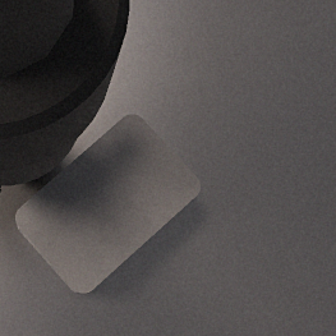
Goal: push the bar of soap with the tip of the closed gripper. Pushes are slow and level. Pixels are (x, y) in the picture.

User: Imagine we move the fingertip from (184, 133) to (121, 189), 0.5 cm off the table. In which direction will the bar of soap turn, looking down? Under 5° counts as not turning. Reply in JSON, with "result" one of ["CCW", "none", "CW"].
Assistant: {"result": "none"}
